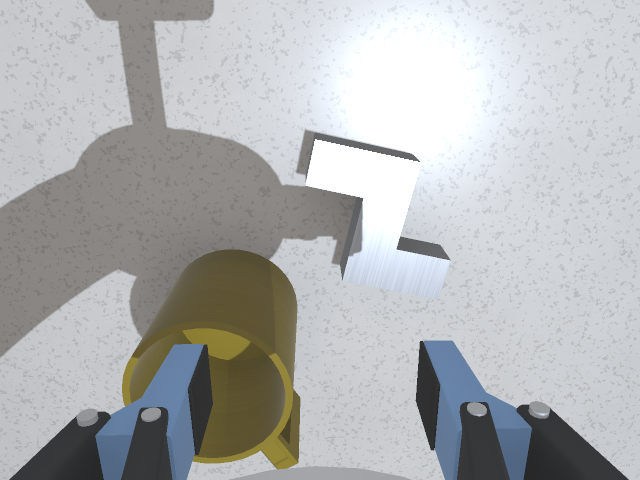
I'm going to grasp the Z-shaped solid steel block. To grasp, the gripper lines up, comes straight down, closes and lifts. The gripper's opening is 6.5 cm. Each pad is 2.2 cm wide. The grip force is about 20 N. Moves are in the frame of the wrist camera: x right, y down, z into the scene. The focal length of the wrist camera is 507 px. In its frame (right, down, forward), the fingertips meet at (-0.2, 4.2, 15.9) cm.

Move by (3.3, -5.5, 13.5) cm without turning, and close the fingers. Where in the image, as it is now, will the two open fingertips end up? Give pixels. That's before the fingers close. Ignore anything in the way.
(317, 217) and (429, 216)

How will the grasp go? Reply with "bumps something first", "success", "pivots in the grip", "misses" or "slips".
success

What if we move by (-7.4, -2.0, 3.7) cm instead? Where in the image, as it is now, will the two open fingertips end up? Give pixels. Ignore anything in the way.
(39, 298) and (208, 296)

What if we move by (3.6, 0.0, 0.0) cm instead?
(324, 374) and (531, 371)
